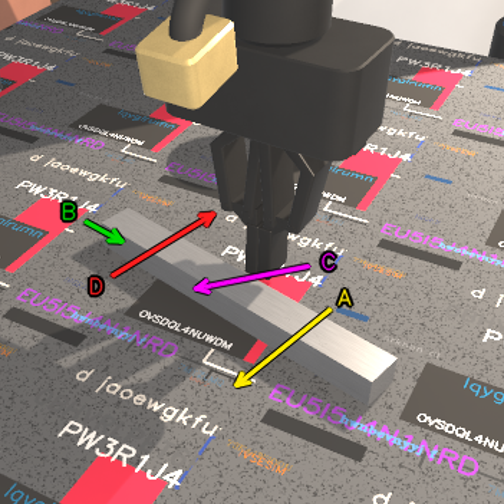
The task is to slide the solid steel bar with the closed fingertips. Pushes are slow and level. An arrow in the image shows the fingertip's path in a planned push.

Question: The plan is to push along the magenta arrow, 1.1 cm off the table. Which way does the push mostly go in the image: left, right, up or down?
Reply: left

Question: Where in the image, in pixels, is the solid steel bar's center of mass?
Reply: (234, 295)

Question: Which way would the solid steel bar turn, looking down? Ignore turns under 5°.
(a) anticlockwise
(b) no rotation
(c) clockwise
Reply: a
